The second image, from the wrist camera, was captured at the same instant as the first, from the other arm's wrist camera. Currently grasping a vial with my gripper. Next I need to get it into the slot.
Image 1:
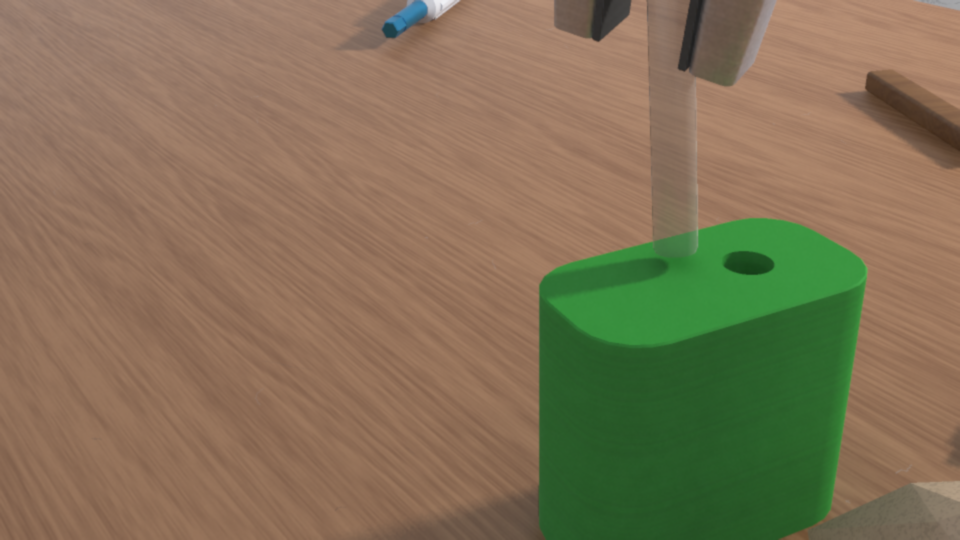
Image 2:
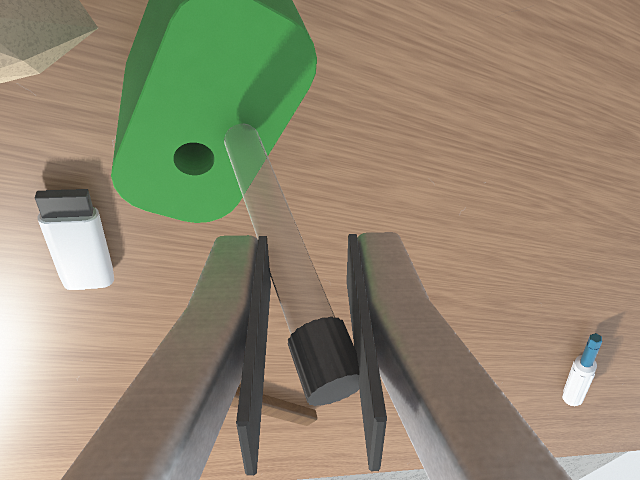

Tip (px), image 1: x=675, y=251
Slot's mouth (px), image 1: x=747, y=262
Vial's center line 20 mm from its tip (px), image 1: x=673, y=145
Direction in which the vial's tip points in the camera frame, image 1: [0.07, 0.94, 0.32]
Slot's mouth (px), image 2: x=194, y=159
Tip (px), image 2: x=240, y=136
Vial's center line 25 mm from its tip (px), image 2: x=269, y=212
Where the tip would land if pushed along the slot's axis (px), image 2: x=239, y=131
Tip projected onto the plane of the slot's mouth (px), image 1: x=674, y=262
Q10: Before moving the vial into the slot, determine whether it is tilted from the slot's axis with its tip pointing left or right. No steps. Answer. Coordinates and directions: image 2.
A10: Left
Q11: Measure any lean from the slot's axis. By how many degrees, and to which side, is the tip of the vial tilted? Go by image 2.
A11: 7° to the left
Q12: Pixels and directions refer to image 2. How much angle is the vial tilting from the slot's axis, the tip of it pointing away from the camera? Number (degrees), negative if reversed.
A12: -6
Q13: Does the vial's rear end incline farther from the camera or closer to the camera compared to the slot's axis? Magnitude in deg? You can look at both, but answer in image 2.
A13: 6° farther
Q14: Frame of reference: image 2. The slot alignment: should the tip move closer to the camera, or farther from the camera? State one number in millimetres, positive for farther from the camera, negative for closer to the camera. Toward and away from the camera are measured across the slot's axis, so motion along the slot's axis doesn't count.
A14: +6.9
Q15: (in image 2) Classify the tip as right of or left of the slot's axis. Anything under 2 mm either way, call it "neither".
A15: Right
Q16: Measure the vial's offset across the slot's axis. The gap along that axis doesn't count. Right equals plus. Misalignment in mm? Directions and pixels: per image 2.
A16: 11.5 mm
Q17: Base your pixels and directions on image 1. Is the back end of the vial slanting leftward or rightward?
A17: It slants leftward.
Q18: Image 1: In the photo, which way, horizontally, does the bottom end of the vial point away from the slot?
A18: Right
